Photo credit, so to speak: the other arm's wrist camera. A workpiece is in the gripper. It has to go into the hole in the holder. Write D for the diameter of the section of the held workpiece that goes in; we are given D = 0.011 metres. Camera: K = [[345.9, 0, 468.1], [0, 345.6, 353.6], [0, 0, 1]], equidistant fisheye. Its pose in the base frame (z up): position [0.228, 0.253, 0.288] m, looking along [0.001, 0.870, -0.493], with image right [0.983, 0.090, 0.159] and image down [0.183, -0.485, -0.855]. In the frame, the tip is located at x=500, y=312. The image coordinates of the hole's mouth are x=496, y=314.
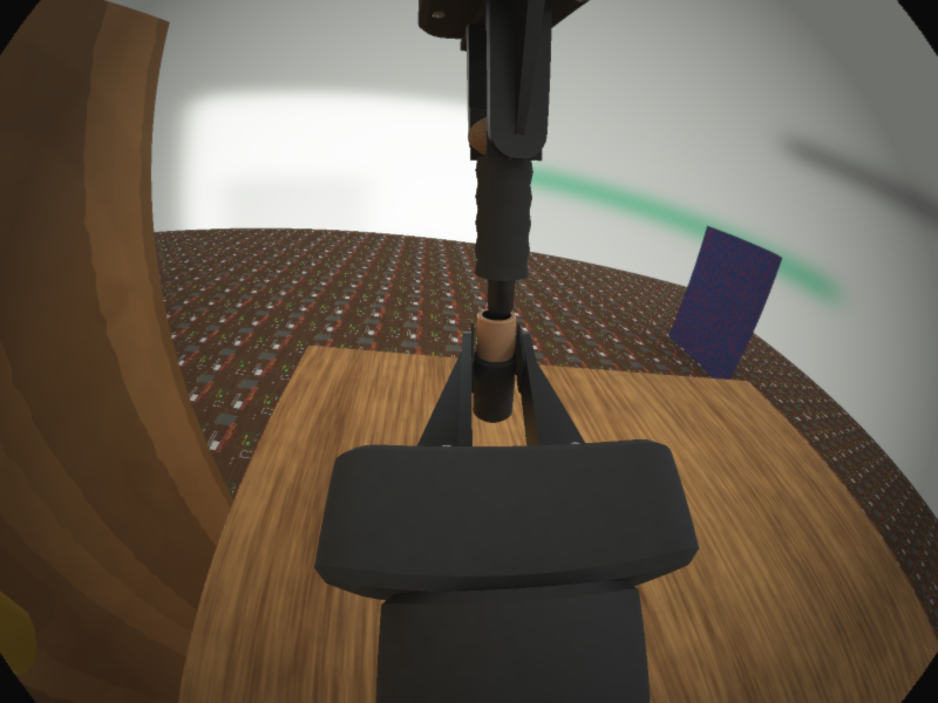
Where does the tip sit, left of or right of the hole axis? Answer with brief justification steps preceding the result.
Tip at x=500, y=312, hole at x=496, y=314
Gap along the axis ≈ 0.2 mm
Pushed straight in, it lands at x=500, y=312
Its miss has a component of 3.2 px right
Scale that way ≈ 2.46 px/mm
Offset = 3.2 / 2.46 = 1.3 mm
Answer: right
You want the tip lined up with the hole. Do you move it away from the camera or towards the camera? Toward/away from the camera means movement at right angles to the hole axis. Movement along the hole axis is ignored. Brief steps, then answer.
Tip at x=500, y=312, hole at x=496, y=314
Gap along the axis ≈ 0.2 mm
Pushed straight in, it lands at x=500, y=312
Its miss has a component of 2.3 px away from the camera
Scale that way ≈ 0.93 px/mm
Offset = 2.3 / 0.93 = 2.5 mm
Answer: towards
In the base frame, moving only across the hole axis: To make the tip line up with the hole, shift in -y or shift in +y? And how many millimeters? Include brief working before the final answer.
Move right ≈ -1.3 mm, along [0.99, 0.00, 0.16]
Move away from the camera ≈ -2.5 mm, along [0.00, 1.00, 0.00]
y: -1.3 × 0.0 + -2.5 × 1.0 = -2.5 mm
Answer: -y, 2.5 mm
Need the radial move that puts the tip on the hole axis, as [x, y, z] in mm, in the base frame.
[-1.3, -2.5, -0.2]
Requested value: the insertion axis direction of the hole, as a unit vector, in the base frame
[0.16, 0.00, -0.99]
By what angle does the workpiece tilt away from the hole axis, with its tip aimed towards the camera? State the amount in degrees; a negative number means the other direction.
0
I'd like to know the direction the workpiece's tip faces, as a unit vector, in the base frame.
[0.16, 0.00, -0.99]
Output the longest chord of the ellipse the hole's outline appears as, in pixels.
28 px
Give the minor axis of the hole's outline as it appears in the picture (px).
11 px
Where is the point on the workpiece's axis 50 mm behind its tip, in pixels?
x=503, y=187
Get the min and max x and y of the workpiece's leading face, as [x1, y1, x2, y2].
[489, 308, 510, 316]
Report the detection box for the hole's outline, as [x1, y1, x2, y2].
[482, 309, 510, 320]
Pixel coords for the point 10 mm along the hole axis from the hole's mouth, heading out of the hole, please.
x=497, y=291
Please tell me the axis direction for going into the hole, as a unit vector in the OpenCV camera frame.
[0.00, 0.87, 0.49]
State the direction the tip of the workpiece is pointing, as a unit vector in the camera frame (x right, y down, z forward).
[0.00, 0.87, 0.49]
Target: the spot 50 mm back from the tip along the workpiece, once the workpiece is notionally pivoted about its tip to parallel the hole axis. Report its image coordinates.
x=503, y=187
